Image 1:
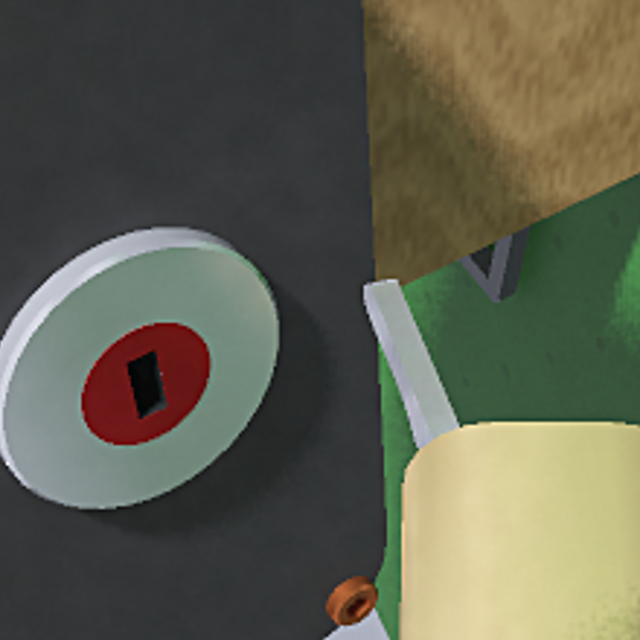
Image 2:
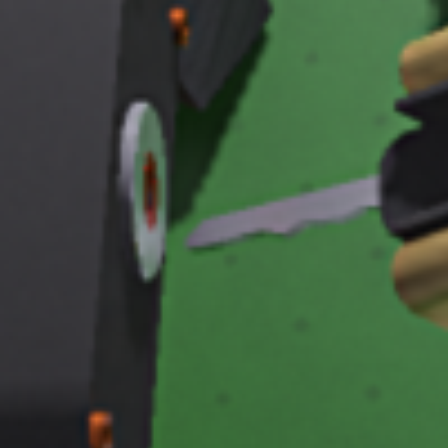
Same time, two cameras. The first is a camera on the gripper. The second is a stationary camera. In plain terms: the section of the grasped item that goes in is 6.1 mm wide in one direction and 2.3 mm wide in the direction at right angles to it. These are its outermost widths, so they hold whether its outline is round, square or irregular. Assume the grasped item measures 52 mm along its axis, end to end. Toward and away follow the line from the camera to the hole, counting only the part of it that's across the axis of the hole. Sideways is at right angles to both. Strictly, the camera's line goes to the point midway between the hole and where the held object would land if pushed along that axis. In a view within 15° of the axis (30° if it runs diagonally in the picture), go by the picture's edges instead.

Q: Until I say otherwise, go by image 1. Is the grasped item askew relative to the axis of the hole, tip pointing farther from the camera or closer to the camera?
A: farther

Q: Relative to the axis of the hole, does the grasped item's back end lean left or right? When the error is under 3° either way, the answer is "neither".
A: left

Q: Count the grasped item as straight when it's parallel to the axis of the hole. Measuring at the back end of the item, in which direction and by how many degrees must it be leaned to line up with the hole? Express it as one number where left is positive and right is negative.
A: -16°

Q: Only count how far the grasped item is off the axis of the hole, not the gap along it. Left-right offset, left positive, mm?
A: -19.6 mm

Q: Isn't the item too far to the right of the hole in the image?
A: Yes
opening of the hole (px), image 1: (147, 385)
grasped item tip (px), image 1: (376, 291)
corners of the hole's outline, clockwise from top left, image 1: (125, 363), (155, 349), (167, 406), (139, 420)
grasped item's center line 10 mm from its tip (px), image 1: (407, 364)
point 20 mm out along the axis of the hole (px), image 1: (275, 536)
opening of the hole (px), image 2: (150, 191)
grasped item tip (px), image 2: (190, 245)
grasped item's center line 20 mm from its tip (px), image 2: (304, 216)
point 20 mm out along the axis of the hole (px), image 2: (282, 187)
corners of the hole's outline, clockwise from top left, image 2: (150, 167), (153, 175), (150, 214), (147, 207)
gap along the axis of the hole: 2.3 mm
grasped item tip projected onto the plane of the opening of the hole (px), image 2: (175, 245)
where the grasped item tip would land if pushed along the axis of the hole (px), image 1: (361, 276)
